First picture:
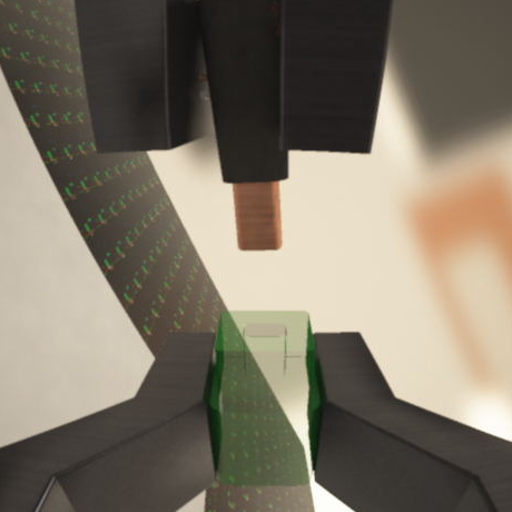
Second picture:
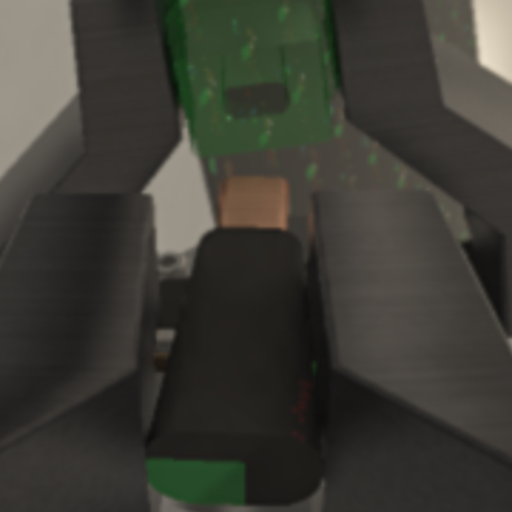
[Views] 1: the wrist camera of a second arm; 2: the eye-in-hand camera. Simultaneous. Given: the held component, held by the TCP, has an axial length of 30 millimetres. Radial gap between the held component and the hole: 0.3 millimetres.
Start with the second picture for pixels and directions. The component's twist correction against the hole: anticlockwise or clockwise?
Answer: The twist correction is anticlockwise.
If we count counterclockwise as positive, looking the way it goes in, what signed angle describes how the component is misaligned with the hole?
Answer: -8°
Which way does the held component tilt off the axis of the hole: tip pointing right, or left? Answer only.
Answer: Right
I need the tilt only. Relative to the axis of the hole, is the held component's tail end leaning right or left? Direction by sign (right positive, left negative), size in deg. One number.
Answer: -4
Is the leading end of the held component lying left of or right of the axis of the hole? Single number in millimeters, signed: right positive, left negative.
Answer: -0.4
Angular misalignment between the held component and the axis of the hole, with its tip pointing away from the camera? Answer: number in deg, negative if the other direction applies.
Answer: 1
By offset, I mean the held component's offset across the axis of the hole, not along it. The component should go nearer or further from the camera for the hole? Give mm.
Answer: Nearer, 1.2 mm.
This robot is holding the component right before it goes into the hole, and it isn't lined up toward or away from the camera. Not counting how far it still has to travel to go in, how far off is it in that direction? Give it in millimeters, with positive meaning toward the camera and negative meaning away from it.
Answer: -1.2 mm
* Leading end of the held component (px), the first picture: (260, 247)
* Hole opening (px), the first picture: (264, 329)
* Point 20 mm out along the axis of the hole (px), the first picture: (264, 187)
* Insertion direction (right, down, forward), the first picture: [0.00, 0.91, 0.41]
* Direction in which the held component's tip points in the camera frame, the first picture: [0.06, 0.92, 0.38]
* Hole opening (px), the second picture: (255, 101)
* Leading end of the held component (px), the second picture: (254, 190)
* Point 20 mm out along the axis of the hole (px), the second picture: (262, 231)
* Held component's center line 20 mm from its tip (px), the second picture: (241, 356)
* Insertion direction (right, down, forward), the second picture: [-0.02, -0.43, 0.90]
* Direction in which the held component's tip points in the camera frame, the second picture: [0.05, -0.41, 0.91]
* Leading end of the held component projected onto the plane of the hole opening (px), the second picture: (251, 112)
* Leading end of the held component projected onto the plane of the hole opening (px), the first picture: (260, 333)
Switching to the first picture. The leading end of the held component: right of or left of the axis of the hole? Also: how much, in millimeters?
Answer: 0.6 mm left
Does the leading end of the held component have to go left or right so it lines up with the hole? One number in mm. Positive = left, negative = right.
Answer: -0.6
